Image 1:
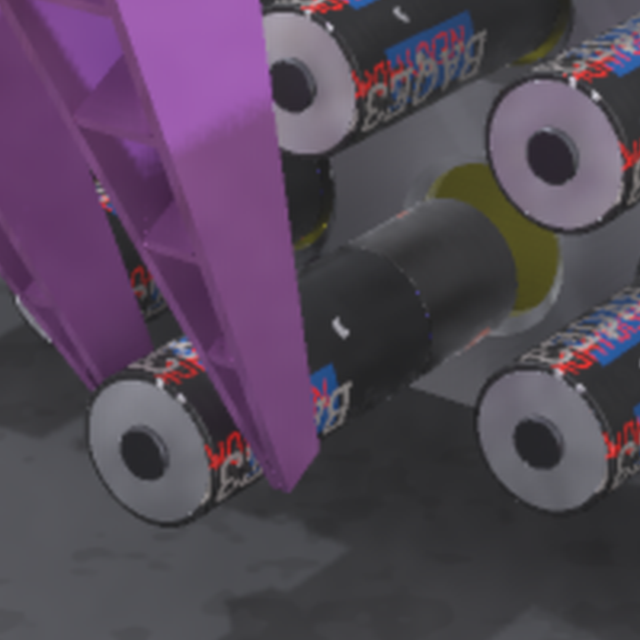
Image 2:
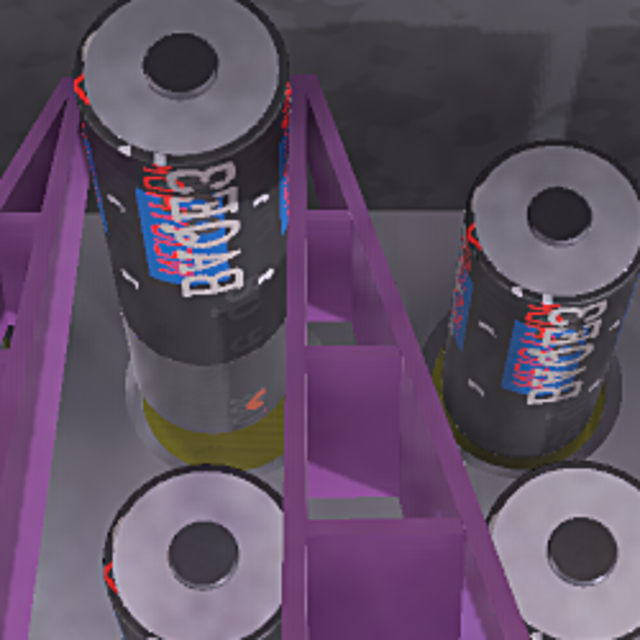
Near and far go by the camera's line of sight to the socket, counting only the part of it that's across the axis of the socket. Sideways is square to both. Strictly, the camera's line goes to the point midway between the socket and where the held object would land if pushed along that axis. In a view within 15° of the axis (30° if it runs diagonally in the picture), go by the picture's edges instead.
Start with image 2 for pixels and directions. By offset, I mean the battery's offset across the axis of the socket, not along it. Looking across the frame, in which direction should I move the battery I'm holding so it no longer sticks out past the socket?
To the right.
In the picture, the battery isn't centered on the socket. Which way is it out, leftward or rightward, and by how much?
Leftward, 1.4 mm
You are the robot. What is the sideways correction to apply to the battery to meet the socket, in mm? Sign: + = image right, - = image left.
+1.4 mm
